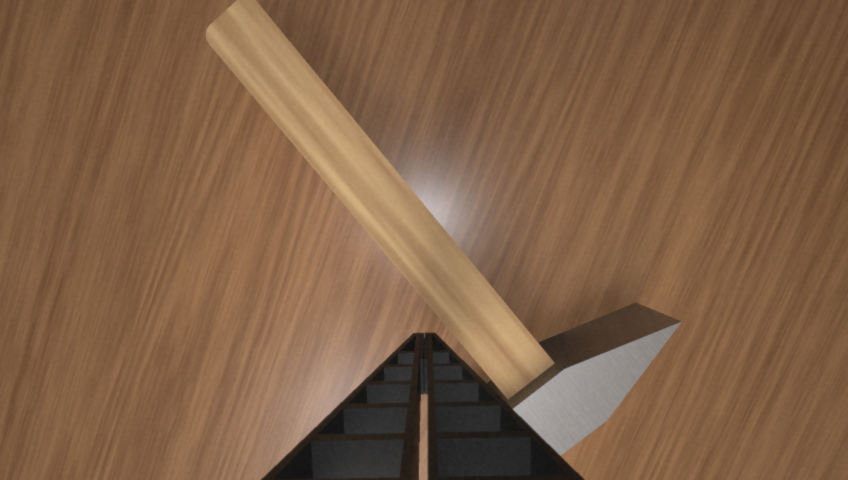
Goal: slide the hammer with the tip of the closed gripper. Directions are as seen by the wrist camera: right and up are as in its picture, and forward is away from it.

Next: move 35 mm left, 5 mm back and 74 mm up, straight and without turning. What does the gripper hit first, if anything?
The hammer

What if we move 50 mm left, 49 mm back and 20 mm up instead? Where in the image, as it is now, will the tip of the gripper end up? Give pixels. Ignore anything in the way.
(280, 337)

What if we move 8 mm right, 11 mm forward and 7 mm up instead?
(439, 327)

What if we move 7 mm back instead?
(424, 351)

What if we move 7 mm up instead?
(424, 332)
